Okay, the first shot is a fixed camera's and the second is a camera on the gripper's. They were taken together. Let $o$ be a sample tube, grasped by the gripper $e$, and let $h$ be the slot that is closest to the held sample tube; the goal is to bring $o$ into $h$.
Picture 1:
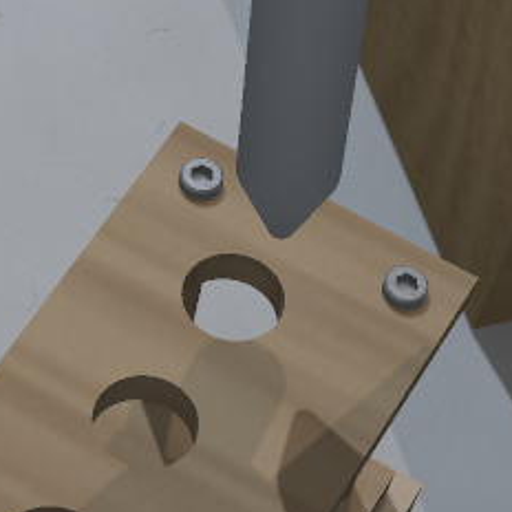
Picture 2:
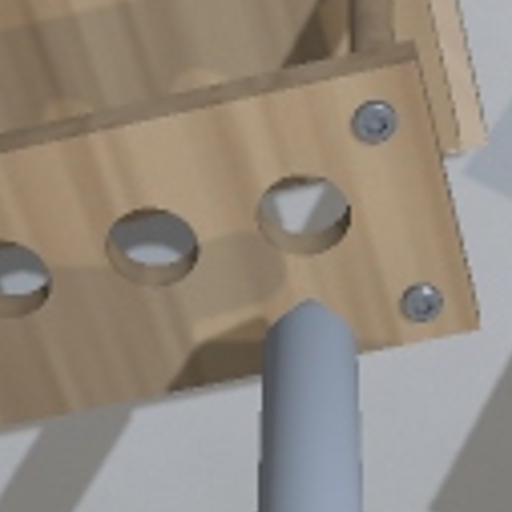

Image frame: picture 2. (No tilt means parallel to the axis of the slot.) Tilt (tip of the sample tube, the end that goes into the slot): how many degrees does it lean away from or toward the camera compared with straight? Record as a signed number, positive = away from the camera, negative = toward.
6°
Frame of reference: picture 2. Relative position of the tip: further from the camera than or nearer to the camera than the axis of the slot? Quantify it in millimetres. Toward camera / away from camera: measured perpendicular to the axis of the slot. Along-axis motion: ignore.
Further, 3 mm
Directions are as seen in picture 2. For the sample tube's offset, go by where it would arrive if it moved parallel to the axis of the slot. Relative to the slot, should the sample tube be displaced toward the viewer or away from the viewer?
Toward the viewer
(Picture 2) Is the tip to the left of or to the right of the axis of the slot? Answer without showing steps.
Right
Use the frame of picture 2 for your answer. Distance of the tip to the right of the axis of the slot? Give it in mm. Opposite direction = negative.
+1
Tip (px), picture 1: (280, 229)
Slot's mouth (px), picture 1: (233, 296)
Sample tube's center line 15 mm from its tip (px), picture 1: (294, 118)
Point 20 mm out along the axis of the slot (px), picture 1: (264, 174)
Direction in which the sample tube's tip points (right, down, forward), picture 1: [0.03, 0.54, 0.84]
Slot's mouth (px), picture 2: (303, 215)
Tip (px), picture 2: (310, 309)
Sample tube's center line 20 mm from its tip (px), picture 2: (310, 409)
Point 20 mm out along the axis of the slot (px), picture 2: (302, 322)
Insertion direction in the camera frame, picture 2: [0.00, -0.64, 0.77]
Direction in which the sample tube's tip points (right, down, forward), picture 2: [0.00, -0.55, 0.83]
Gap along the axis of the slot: 14 mm
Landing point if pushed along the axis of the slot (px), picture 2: (310, 237)
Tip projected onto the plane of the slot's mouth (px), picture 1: (258, 309)
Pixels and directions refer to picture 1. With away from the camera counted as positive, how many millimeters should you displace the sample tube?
1 mm
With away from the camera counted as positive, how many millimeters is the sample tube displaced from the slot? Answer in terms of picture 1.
-1 mm
